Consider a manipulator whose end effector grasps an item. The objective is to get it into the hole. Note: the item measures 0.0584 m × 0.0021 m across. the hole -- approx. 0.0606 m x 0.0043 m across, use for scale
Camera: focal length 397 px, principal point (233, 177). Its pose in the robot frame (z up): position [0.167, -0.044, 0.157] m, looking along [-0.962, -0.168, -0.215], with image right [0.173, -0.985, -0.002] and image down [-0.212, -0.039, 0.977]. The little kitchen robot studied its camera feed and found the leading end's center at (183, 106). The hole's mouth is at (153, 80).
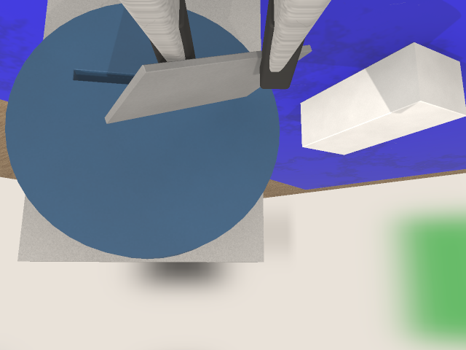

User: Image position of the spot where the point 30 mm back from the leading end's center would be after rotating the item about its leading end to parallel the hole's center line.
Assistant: (188, 66)
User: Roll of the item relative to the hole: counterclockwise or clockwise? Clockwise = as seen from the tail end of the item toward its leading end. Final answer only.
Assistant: counterclockwise
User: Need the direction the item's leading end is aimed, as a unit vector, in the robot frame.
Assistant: [-0.94, 0.35, 0.01]
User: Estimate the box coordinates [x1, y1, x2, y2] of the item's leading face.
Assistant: [105, 91, 245, 123]
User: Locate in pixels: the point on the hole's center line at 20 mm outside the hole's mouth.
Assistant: (152, 55)
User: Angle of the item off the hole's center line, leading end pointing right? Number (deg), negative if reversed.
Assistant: -20
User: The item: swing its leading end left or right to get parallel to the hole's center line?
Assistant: right
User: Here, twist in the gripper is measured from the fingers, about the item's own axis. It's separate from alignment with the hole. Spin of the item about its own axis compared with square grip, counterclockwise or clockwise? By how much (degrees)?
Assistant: counterclockwise, 22°
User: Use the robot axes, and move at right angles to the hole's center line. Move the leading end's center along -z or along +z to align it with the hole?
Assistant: -z
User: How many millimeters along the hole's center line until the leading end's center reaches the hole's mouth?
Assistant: 11.9 mm
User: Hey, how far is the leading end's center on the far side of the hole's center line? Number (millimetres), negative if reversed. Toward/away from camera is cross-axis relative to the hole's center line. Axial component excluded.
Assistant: -14.8
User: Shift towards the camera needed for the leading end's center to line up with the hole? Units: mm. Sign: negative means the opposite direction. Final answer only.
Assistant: -14.8
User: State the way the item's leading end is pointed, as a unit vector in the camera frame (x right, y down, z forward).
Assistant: [-0.50, 0.20, 0.84]
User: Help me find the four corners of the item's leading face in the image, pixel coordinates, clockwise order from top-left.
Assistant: (105, 117), (243, 91), (245, 96), (107, 123)
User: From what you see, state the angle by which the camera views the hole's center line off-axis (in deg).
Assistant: 26°
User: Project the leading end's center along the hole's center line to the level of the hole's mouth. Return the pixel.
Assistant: (181, 117)
